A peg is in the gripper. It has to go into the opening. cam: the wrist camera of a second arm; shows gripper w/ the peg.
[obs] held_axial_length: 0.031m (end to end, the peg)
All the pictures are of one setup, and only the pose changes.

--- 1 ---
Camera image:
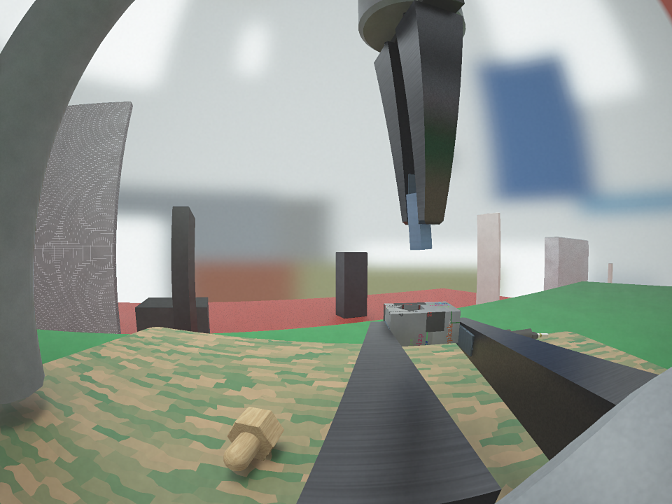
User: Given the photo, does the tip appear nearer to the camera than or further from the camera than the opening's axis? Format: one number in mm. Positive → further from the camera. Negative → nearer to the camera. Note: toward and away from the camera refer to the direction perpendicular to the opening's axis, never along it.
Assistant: 14.8
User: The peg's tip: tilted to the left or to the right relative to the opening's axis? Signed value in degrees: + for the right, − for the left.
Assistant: 4
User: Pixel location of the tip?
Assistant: (421, 249)
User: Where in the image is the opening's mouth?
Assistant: (411, 307)
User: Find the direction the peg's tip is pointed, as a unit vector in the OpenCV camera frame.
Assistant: [0.07, 1.00, 0.05]
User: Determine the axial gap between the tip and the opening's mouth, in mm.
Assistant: 29.3

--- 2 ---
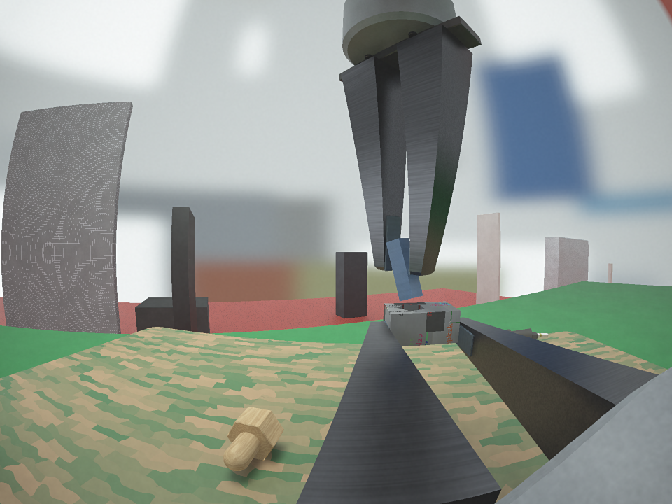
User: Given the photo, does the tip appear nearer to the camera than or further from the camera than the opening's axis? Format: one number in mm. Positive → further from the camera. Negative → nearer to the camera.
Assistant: -1.8
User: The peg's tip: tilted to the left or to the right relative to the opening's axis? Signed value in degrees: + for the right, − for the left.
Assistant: 15
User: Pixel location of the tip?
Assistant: (410, 298)
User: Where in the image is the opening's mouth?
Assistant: (411, 307)
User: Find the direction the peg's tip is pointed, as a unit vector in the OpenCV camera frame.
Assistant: [0.20, 0.96, -0.21]
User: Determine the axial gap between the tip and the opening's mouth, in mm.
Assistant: 5.0

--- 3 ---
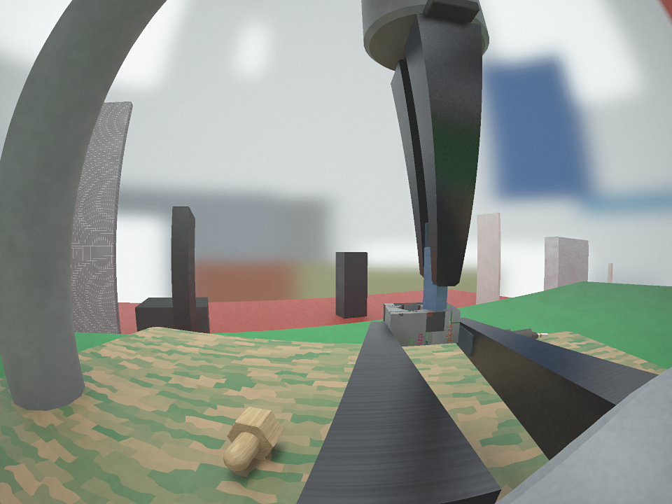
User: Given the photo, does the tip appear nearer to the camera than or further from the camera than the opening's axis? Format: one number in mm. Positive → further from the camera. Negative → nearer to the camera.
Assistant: -1.3
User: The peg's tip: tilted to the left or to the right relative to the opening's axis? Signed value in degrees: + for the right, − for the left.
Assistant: 0
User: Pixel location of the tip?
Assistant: (434, 308)
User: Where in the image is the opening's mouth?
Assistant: (411, 307)
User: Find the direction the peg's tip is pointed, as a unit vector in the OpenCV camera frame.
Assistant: [0.00, 1.00, 0.05]
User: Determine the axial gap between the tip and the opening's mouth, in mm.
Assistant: 0.4

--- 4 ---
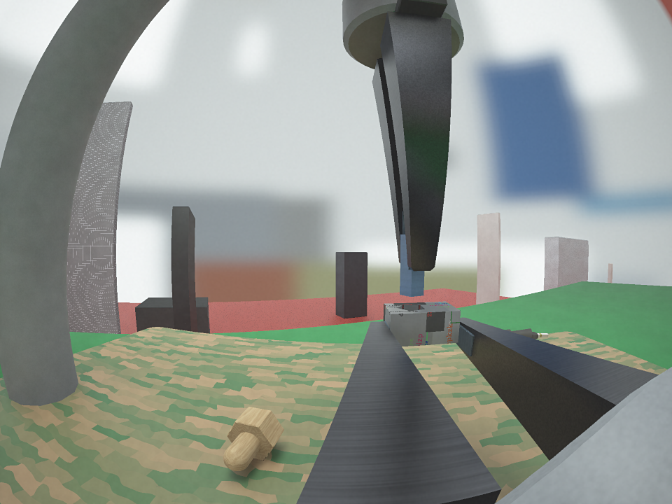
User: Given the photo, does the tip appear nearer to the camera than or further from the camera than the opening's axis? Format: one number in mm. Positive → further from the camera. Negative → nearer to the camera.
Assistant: 0.0
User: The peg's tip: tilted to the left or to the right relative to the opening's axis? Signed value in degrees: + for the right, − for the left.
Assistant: 0
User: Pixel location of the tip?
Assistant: (411, 294)
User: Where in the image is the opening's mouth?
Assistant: (411, 307)
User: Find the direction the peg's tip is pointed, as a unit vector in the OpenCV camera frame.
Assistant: [0.00, 1.00, 0.05]
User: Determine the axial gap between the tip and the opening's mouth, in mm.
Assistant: 6.9

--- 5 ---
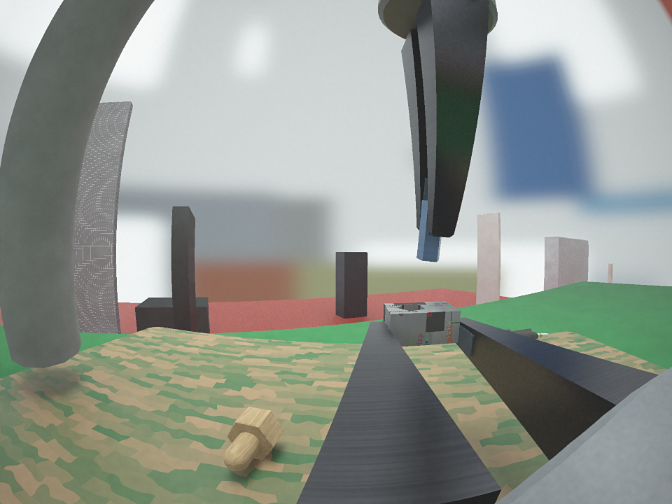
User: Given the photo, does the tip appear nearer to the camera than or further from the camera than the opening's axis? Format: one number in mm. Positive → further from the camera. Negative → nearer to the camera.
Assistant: 6.5
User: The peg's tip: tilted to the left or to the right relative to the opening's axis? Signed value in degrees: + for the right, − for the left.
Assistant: -6
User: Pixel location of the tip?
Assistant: (428, 259)
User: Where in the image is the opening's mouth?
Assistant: (411, 307)
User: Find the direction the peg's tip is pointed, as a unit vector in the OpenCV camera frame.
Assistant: [-0.07, 0.98, 0.16]
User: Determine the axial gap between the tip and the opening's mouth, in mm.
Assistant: 24.2

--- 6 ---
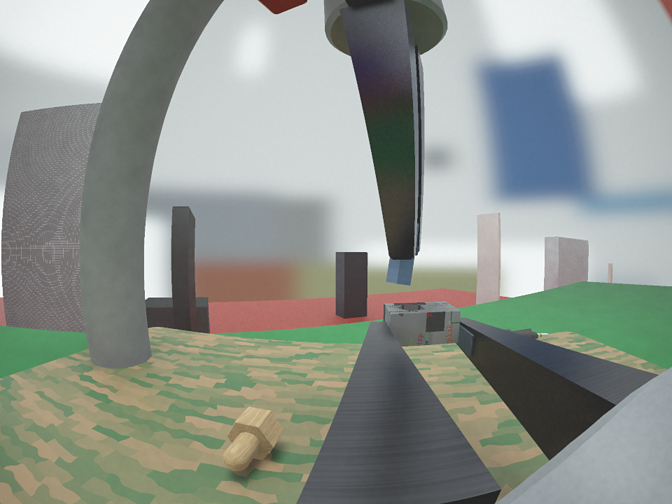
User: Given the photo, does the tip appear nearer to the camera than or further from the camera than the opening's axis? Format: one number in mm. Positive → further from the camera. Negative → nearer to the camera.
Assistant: -4.3
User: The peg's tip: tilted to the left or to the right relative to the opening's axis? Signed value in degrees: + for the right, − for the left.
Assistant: -8
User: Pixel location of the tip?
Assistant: (398, 283)
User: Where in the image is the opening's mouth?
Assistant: (411, 307)
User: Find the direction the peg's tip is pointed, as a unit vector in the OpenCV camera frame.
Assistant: [-0.16, 0.99, -0.03]
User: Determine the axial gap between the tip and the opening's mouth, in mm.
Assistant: 13.1

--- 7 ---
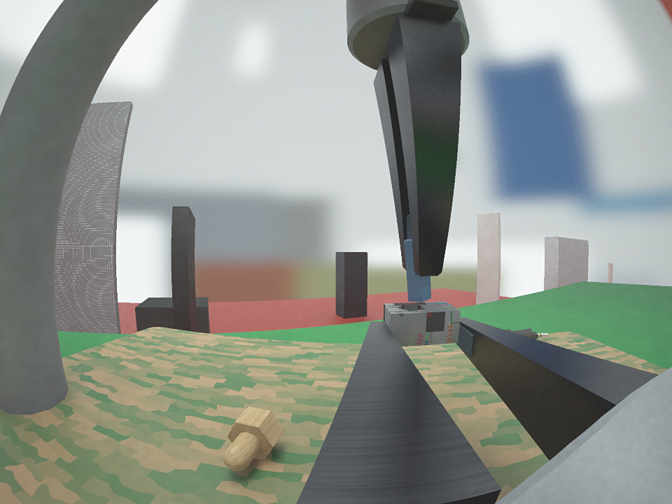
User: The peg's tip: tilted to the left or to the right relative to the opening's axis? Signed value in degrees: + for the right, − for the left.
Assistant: 5
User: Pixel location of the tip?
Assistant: (418, 298)
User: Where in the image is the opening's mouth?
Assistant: (411, 307)
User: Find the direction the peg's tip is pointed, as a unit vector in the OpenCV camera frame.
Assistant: [0.11, 0.99, 0.11]
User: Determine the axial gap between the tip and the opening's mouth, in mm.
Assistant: 4.6

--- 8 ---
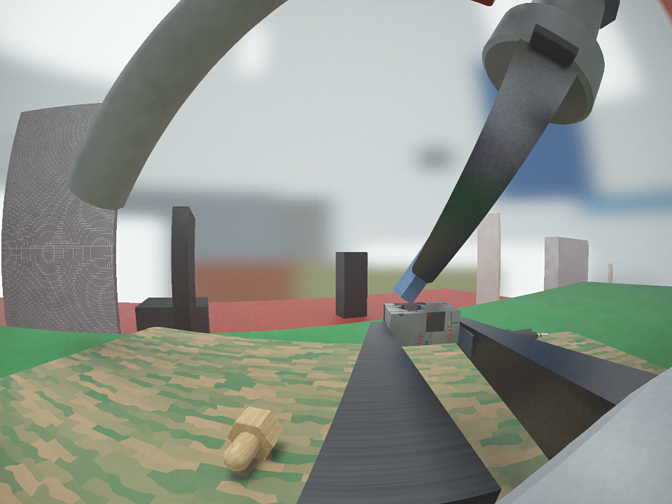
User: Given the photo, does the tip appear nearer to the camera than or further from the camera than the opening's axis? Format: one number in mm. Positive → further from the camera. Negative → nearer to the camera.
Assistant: -3.0
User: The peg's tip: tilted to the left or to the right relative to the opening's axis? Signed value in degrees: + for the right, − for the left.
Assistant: -34
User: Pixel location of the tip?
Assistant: (403, 296)
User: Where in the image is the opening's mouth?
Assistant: (411, 307)
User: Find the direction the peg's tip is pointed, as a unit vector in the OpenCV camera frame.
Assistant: [-0.54, 0.82, 0.17]
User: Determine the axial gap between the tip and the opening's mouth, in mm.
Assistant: 6.3
